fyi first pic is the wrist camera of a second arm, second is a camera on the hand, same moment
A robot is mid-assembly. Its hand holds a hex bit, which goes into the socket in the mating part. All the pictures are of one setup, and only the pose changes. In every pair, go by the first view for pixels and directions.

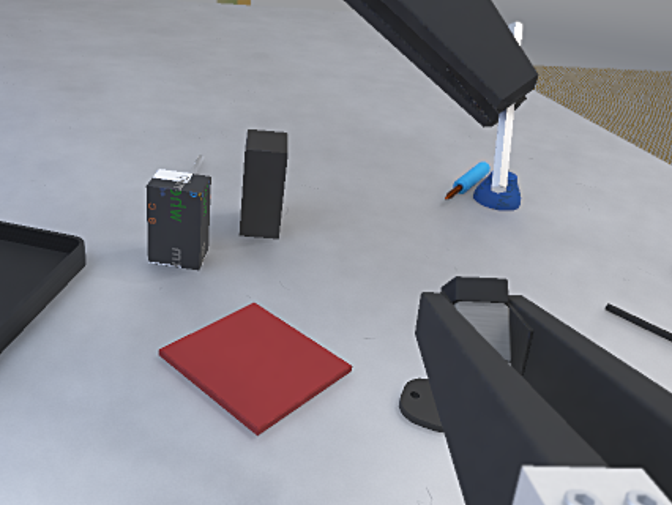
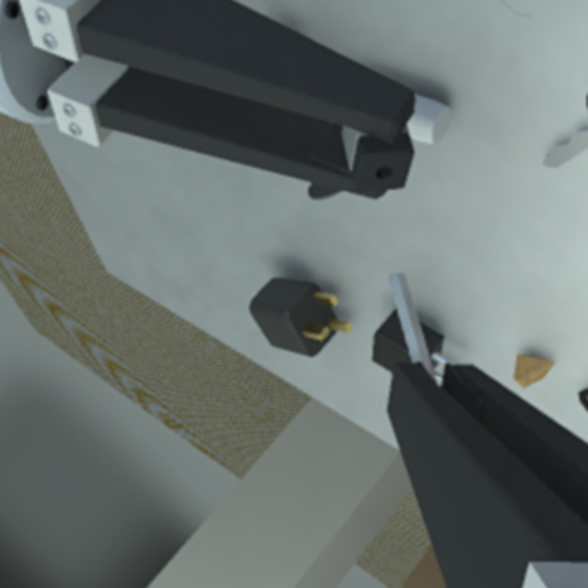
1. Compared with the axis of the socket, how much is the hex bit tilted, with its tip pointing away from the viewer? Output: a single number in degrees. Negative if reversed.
-9

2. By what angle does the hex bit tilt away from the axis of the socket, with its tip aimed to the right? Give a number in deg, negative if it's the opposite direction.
-7
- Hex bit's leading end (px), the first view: (498, 189)

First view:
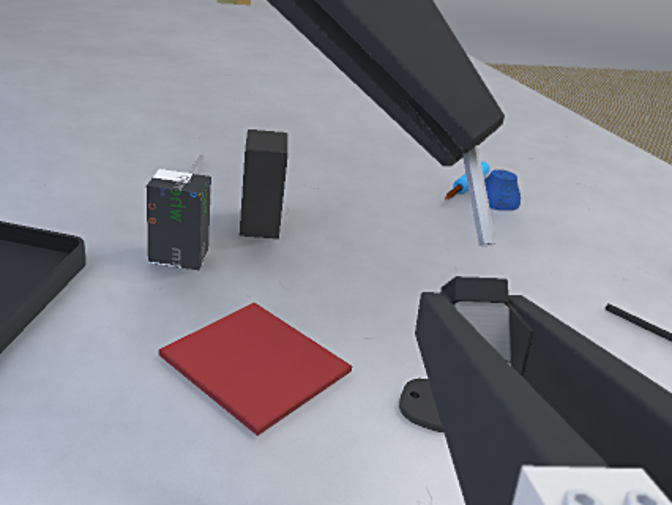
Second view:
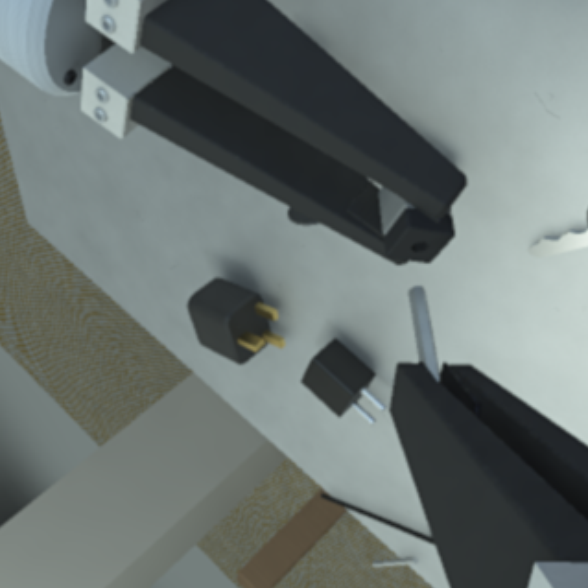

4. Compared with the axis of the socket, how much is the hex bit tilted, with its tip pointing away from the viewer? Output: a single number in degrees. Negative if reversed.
+7

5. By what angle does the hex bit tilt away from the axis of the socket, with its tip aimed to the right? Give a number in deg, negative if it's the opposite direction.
+8
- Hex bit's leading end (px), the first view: (487, 245)
